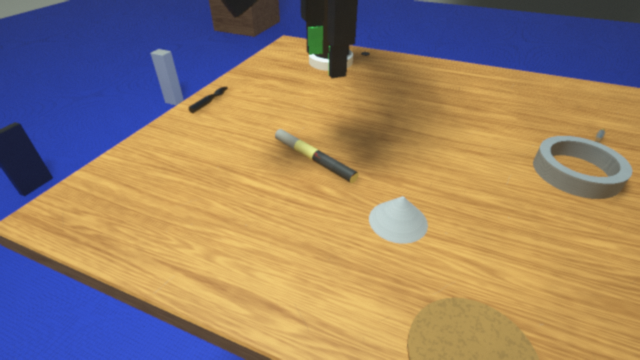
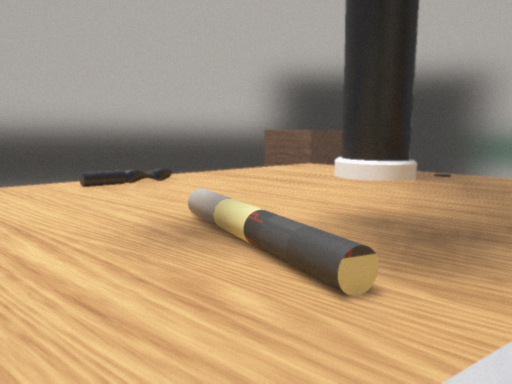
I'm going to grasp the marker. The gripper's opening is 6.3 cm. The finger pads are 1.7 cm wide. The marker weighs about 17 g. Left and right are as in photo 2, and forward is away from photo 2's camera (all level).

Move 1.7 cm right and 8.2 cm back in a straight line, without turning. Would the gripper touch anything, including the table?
No.
